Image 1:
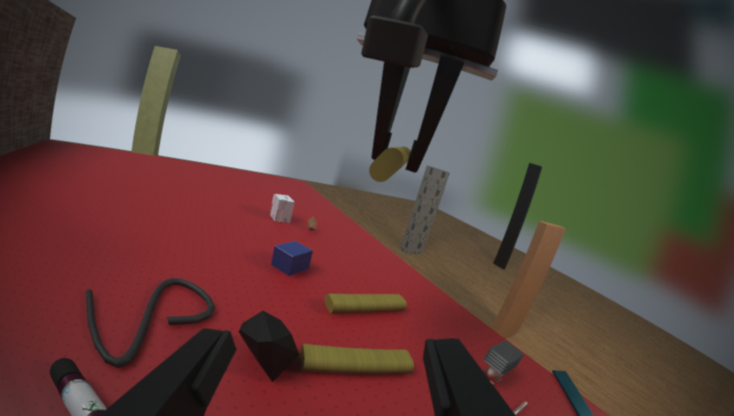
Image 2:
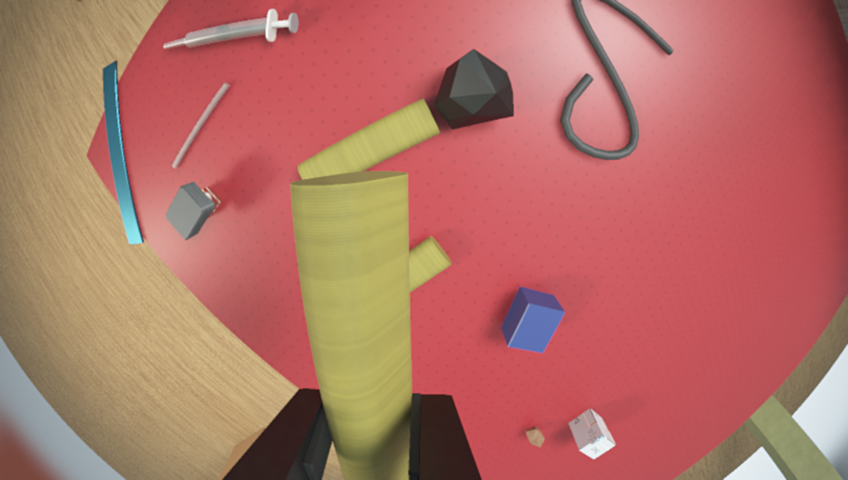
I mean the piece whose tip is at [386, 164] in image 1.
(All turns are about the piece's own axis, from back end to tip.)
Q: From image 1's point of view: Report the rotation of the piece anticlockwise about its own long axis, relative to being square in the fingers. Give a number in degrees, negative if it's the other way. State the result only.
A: -28.3
